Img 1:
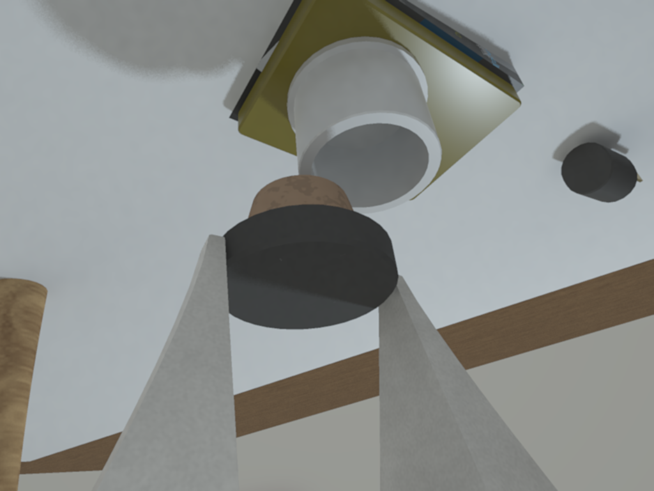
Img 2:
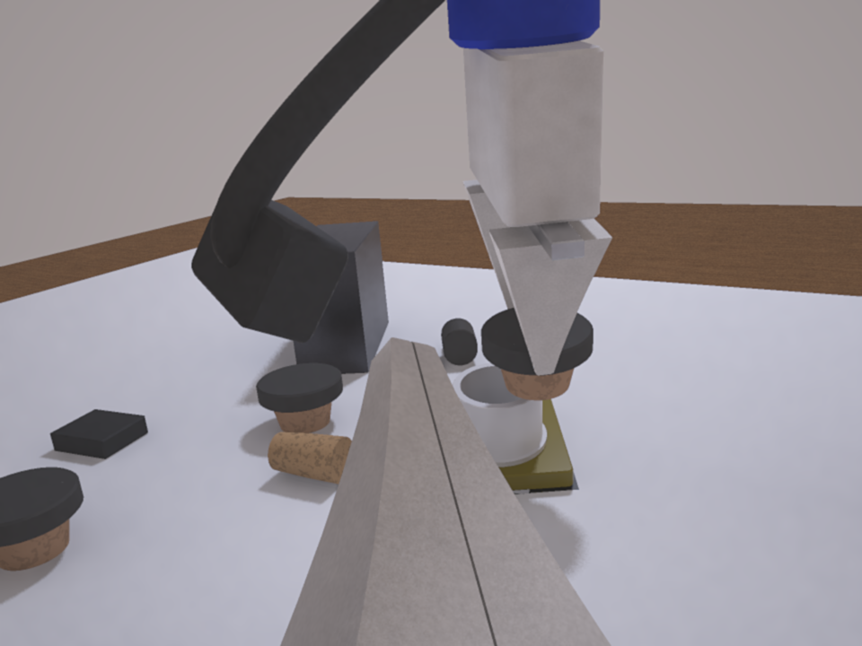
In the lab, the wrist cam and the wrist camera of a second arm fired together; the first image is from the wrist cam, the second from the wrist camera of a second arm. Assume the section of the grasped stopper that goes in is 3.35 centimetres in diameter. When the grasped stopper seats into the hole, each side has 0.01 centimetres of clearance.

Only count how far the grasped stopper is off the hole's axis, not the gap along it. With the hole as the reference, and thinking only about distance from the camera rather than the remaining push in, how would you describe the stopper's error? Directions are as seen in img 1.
Further from the camera than the target
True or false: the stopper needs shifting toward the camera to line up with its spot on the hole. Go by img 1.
True
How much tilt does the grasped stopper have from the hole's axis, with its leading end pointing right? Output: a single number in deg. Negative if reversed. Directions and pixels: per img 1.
0
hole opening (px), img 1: (369, 170)
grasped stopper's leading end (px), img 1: (300, 208)
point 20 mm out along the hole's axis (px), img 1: (381, 225)
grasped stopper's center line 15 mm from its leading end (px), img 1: (303, 251)
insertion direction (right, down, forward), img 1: [-0.09, -0.82, 0.56]
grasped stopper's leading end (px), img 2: (537, 383)
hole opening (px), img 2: (496, 383)
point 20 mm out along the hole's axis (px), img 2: (494, 345)
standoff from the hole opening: 6.9 mm
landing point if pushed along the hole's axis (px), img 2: (537, 396)
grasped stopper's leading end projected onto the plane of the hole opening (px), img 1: (299, 190)
